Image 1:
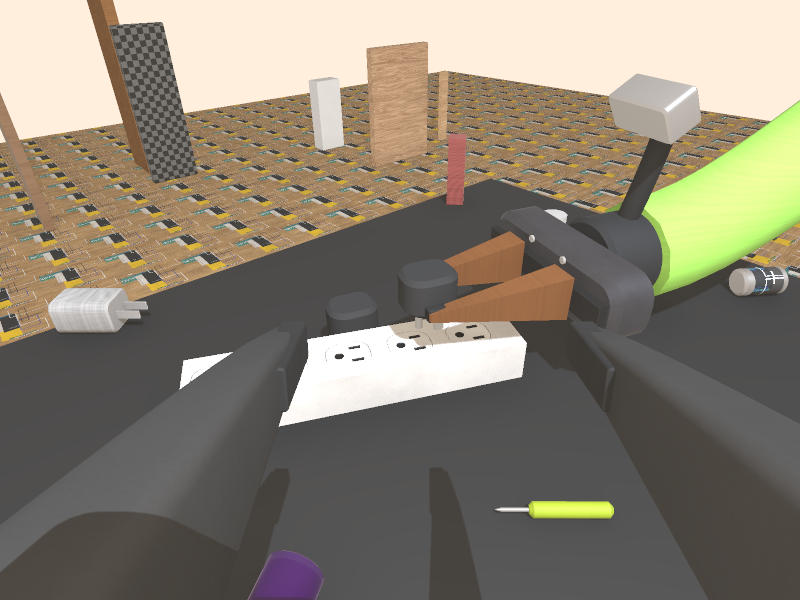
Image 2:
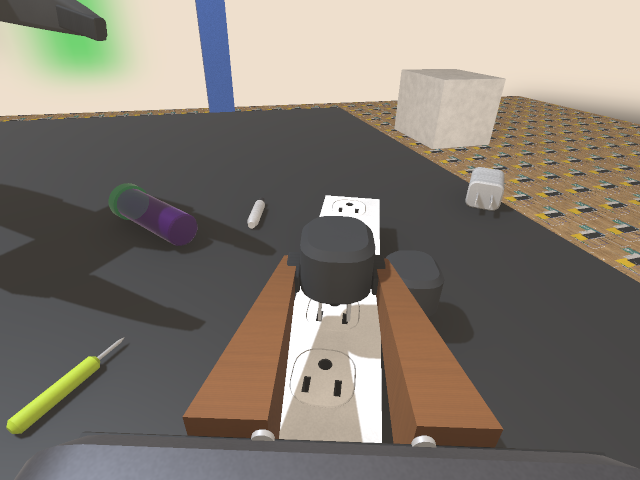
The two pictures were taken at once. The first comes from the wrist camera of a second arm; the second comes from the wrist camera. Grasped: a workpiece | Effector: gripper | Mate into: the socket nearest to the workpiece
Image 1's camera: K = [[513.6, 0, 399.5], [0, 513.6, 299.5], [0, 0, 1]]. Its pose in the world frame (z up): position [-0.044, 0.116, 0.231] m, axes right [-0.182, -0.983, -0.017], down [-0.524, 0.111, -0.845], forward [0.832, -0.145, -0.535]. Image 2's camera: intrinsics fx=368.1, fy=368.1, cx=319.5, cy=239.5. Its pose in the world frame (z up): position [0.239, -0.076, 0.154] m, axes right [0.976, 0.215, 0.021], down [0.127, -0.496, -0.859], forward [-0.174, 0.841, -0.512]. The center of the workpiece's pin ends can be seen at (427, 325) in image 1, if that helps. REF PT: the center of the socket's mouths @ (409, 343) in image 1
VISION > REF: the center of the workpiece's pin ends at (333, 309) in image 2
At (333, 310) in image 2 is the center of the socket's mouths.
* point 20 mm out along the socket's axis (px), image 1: (409, 318)
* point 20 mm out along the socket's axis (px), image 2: (335, 278)

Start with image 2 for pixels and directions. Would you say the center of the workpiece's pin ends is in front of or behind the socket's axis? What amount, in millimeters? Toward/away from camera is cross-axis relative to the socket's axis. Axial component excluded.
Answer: 12.1 mm in front

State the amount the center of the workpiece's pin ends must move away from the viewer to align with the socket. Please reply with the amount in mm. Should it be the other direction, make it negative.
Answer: 12.1
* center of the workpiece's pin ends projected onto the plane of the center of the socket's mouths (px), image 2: (332, 327)
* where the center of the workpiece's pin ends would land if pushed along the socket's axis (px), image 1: (426, 339)

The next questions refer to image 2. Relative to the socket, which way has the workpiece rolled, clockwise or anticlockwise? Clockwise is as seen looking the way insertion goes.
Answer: anticlockwise

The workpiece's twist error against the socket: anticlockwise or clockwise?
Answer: The twist error is anticlockwise.
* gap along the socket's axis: 11.4 mm
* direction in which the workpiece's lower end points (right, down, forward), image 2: [-0.02, 0.86, 0.51]

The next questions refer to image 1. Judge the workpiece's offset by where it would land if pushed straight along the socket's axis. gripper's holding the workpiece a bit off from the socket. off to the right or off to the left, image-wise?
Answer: to the right
